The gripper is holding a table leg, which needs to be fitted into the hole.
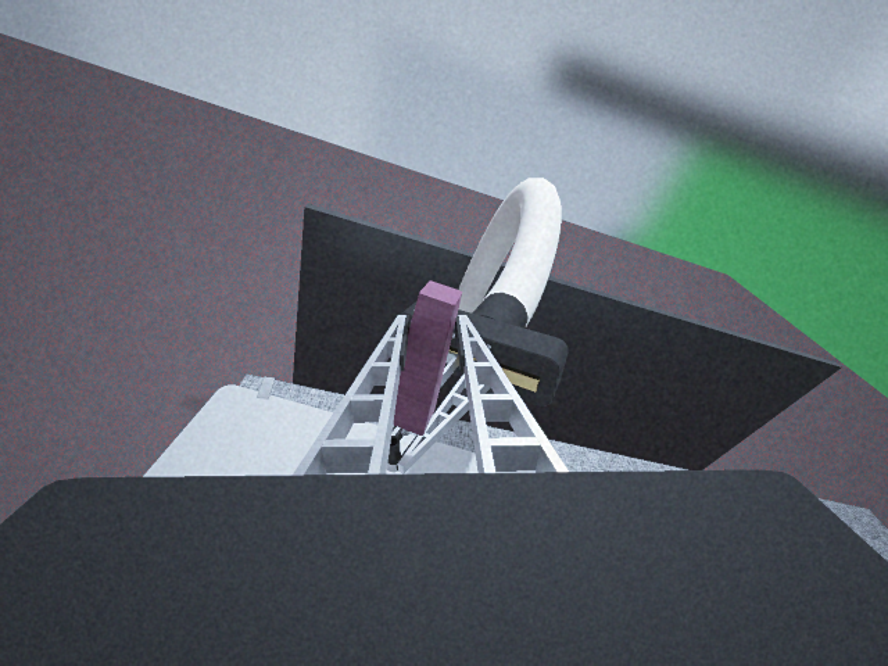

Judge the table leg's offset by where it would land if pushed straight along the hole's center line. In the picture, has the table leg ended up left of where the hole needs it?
No

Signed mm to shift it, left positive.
8.6 mm

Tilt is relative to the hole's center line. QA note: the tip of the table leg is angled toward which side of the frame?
Left

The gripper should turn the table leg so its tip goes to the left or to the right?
So the tip goes to the right.

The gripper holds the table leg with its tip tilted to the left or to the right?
The tip is tilted to the left.
